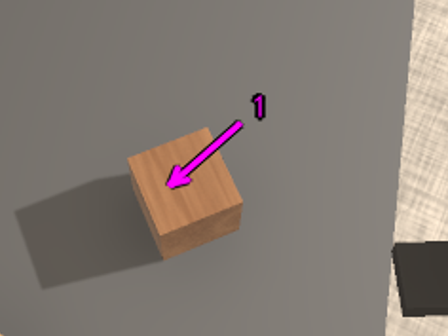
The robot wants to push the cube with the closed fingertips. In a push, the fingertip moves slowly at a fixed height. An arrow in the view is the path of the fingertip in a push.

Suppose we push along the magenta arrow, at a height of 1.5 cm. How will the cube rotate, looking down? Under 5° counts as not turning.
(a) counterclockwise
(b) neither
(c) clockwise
a
